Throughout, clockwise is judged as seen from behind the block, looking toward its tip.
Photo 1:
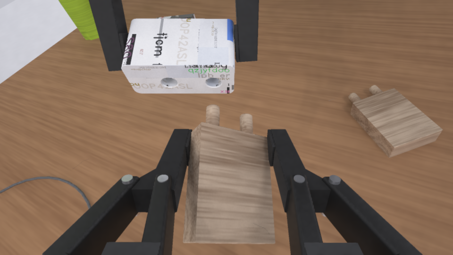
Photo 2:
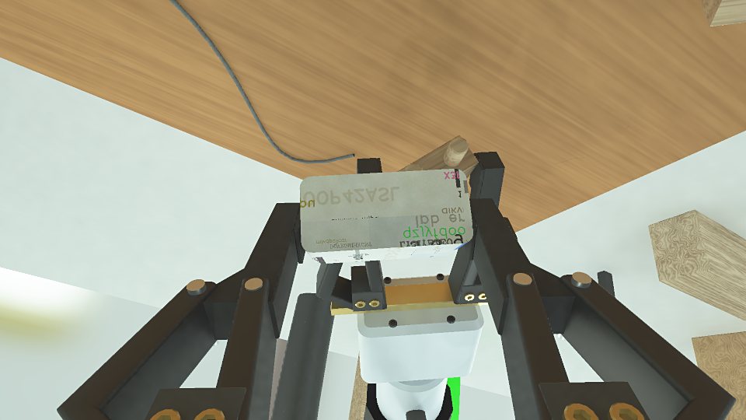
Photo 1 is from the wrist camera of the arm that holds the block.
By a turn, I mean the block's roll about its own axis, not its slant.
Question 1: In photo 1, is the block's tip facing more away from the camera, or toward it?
Away

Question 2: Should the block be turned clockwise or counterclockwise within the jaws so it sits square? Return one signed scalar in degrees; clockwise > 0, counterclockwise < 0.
-28.2
